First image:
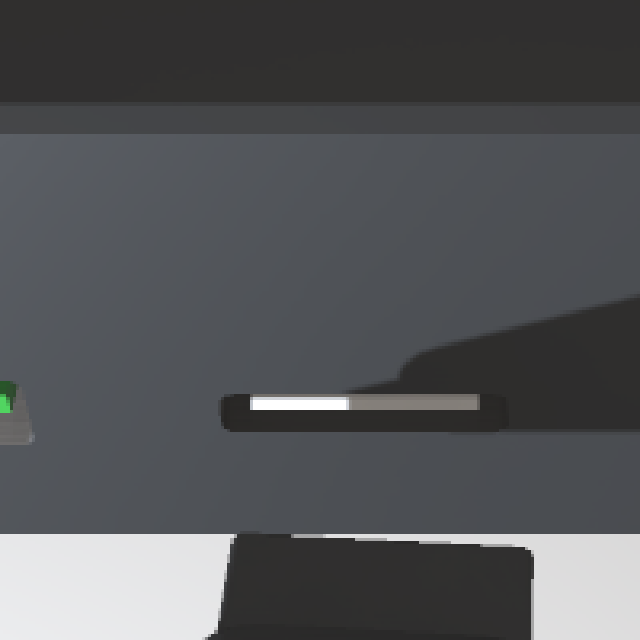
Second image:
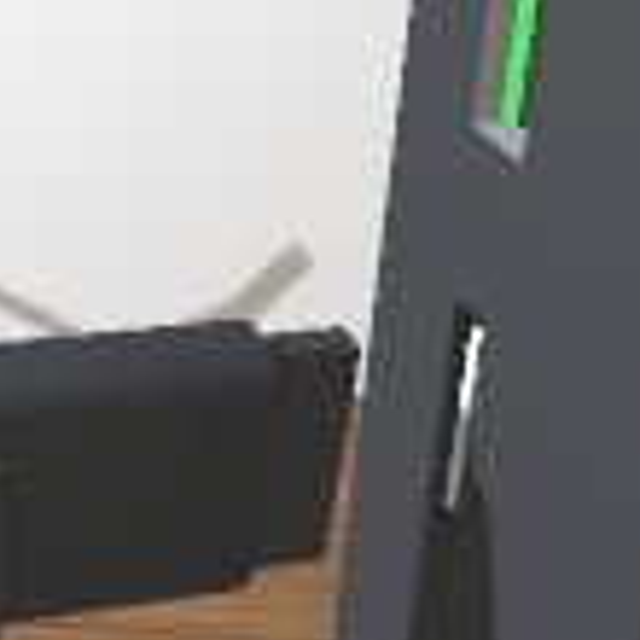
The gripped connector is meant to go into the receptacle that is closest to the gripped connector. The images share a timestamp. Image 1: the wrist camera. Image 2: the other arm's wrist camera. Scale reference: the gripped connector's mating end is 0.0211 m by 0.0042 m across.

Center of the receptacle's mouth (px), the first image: (364, 413)
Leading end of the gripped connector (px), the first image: (382, 554)
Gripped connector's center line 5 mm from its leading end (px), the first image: (376, 622)
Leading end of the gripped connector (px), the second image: (333, 446)
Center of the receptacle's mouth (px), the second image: (453, 422)
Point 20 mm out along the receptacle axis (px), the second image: (237, 462)
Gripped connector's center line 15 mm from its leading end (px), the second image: (167, 466)
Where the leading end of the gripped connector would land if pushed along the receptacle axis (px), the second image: (439, 427)
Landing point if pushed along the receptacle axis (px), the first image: (387, 431)

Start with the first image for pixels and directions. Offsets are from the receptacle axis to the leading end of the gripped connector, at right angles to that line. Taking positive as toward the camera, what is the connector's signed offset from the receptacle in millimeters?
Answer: -2.0 mm

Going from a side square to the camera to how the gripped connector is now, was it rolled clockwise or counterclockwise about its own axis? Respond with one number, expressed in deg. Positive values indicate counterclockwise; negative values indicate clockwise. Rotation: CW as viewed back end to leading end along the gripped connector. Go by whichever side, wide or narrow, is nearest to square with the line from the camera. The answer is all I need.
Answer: +4

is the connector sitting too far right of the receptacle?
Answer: yes

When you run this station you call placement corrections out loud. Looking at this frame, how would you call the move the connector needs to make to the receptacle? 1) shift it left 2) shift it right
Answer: 1

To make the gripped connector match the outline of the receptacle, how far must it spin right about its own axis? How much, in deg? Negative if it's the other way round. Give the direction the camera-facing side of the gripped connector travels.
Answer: 0

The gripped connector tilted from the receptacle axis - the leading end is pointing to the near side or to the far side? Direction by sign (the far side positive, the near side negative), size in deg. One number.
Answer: -1

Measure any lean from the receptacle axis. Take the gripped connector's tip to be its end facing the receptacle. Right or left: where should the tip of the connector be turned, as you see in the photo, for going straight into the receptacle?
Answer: left

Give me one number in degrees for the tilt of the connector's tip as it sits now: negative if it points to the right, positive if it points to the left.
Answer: -3°

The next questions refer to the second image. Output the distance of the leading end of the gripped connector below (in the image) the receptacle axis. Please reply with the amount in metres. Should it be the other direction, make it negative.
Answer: +0.0001

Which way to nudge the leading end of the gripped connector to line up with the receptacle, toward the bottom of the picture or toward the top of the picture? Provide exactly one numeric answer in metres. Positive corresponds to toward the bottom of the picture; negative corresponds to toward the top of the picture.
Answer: -0.0001
